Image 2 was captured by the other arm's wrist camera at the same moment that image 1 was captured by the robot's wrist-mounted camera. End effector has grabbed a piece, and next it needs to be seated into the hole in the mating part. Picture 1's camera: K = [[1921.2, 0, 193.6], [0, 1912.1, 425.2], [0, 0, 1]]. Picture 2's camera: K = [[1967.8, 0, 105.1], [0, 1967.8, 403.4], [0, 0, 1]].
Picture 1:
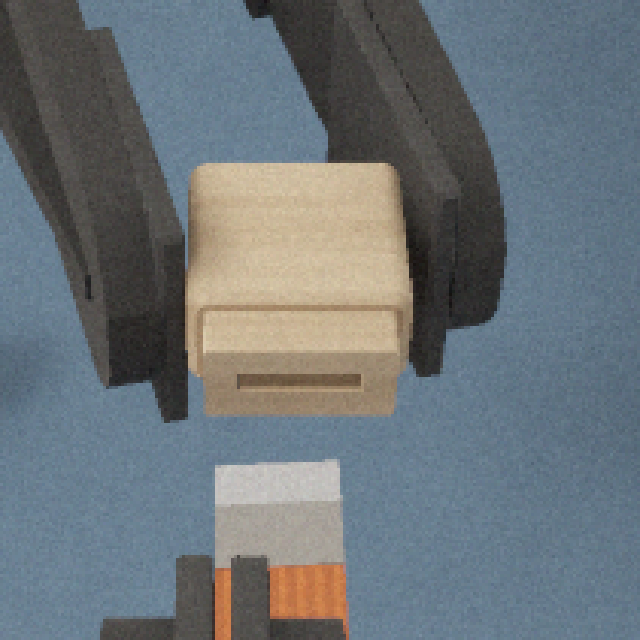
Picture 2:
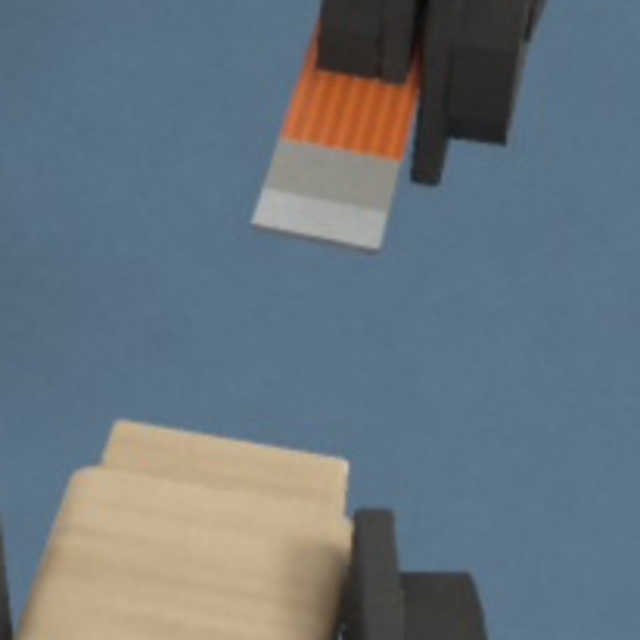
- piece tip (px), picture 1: (276, 465)
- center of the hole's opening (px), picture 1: (300, 383)
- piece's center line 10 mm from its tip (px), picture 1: (279, 567)
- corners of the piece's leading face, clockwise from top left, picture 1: (215, 465), (338, 460), (338, 465), (215, 471)
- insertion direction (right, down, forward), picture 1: [0.01, -0.72, 0.69]
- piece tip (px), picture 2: (314, 239)
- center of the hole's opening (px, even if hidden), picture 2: (228, 476)
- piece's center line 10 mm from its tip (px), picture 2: (339, 151)
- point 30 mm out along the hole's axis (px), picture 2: (310, 197)
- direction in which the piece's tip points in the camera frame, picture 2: [-0.26, 0.71, -0.65]
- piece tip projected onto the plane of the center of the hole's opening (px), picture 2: (267, 404)
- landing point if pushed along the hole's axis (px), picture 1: (272, 315)
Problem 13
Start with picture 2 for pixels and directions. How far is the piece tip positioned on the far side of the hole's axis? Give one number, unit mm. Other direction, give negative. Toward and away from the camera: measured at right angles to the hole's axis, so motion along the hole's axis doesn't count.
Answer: -8.1
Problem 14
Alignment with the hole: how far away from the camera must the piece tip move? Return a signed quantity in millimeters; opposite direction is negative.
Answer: 8.1
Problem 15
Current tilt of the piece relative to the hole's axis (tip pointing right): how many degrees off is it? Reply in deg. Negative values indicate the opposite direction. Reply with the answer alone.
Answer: 0
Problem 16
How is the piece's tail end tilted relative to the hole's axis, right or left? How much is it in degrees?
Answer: 0 degrees
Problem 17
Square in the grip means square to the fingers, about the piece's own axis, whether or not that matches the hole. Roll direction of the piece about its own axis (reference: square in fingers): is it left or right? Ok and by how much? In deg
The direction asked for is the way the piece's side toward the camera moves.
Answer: 4 degrees right
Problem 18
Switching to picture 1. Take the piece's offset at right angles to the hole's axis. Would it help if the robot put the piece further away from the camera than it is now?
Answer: Yes
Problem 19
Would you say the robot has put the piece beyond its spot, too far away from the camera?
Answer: No
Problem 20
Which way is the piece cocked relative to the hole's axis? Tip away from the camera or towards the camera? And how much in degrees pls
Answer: 0 degrees
